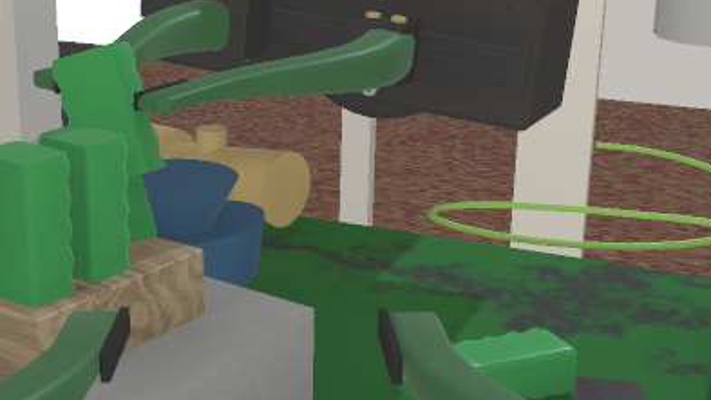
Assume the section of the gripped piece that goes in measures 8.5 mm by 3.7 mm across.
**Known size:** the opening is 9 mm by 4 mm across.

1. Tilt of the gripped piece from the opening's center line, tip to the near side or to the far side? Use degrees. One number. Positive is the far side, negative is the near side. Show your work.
If it were straight, the gripped piece would be seen about 70° from end-on
It's seen about 85° from end-on
Its back end leans 85 - 70 = 15° to the far side, so its tip points to the near side
=> -15
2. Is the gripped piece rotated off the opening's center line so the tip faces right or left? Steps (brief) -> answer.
Tip at [144, 238]
30 mm back along its center line: [107, 110]
If it were straight, that would be at [140, 109]
The difference has a component of 33.7 px left
At about 4.54 px/mm, that's 33.7 / 4.54 = 7.4 mm
Its back end leans asin(7.4 / 30) = 14° that way, so its tip points right
=> Right
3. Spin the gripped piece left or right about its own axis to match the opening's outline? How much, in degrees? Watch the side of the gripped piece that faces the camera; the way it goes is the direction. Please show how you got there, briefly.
Across its tip, its midline runs from [127, 242] to [160, 234]
Matched to the opening, that would run from [131, 241] to [156, 236]
So it's rolled about 22° right
=> Left, 22°
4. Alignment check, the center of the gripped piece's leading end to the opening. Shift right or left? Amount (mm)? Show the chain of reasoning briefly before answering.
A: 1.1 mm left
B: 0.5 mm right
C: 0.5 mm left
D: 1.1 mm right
Tip at [144, 238], opening at [139, 245]
Gap along the axis ≈ 1.2 mm
Pushed straight in, it lands at [144, 243]
Its miss has a component of 4.8 px right
Scale that way ≈ 4.44 px/mm
Offset = 4.8 / 4.44 = 1.1 mm
=> A
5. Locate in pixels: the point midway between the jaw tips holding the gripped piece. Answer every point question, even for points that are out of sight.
[95, 93]
